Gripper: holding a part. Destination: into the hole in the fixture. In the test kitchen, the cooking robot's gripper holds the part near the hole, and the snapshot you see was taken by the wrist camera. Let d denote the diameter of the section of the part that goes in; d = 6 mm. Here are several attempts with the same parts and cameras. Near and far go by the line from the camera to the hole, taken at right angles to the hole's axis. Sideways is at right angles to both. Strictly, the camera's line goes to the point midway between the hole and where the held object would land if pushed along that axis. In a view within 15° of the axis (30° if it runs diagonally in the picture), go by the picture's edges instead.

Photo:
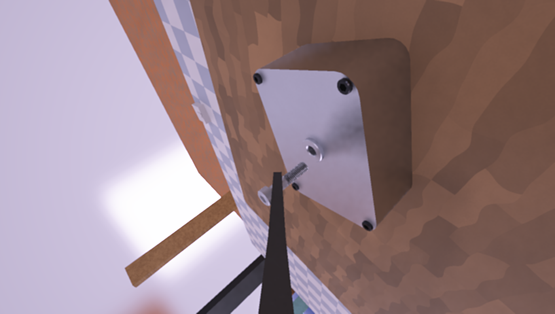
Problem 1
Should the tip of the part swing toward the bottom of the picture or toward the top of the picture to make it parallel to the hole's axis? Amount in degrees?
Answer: 0.0°
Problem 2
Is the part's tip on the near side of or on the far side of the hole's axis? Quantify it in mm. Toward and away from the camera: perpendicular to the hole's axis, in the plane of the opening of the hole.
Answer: far side, 4.0 mm
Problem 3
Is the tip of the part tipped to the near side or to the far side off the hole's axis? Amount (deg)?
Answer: 0.0°
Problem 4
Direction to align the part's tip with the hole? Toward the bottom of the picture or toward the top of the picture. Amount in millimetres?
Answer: up, 4.0 mm
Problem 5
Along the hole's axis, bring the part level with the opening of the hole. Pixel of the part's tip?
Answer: [312, 159]
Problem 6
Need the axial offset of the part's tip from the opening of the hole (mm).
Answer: 6.8 mm

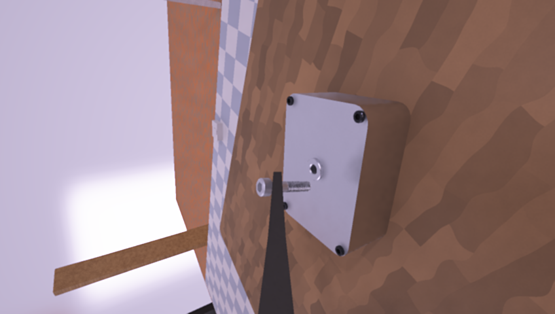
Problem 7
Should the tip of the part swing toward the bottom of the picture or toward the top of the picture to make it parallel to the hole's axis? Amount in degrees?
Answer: up, 11.0°
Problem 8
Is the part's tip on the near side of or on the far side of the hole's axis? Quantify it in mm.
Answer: near side, 13.4 mm
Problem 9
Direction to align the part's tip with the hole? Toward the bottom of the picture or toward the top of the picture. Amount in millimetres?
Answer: up, 8.9 mm
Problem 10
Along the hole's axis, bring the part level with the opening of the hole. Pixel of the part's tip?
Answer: [330, 180]
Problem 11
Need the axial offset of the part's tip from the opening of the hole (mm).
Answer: 17.1 mm

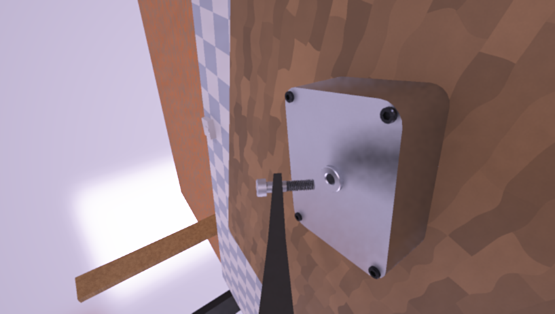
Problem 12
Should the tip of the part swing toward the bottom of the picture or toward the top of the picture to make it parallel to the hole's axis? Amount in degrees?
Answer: up, 22.1°
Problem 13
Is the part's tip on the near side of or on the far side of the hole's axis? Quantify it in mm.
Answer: far side, 5.5 mm
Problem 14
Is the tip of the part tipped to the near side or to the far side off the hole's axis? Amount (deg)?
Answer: near side, 18.9°
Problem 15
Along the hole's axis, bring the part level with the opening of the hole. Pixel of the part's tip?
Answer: [322, 179]
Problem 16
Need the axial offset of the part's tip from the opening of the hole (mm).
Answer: 6.7 mm

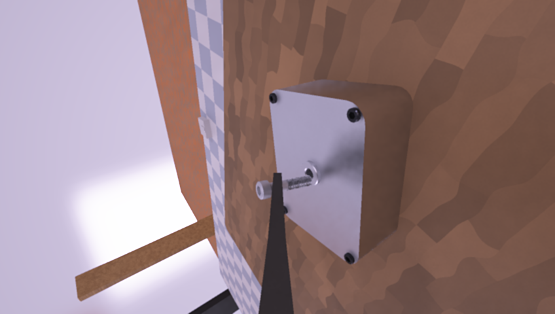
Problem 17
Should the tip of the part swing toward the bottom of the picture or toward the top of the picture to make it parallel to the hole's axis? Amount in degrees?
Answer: up, 11.8°
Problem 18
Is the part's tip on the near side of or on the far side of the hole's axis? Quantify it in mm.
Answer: near side, 3.2 mm
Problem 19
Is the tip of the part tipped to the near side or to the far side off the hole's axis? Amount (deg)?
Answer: near side, 2.2°
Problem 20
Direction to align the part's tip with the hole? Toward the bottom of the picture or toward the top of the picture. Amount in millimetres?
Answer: up, 3.4 mm
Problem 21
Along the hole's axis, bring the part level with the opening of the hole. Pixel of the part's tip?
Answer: [314, 177]
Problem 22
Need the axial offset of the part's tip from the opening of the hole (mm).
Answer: 3.8 mm

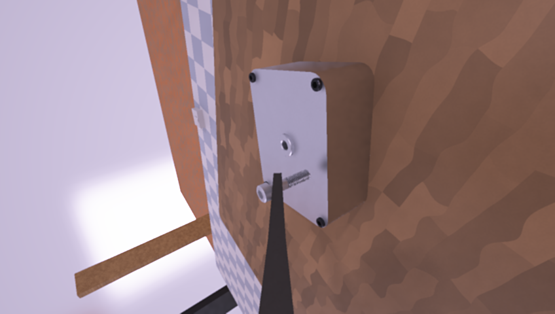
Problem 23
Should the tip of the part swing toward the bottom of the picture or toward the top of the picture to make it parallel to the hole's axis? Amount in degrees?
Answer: up, 0.7°
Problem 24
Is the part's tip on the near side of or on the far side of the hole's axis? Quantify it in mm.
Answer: near side, 17.6 mm
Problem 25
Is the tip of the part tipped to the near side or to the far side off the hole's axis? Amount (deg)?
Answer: near side, 2.6°
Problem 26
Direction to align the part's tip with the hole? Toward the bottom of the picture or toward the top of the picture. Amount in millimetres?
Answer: up, 20.7 mm
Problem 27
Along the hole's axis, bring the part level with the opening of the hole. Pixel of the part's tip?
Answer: [312, 171]
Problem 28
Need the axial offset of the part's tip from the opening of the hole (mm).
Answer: 4.1 mm
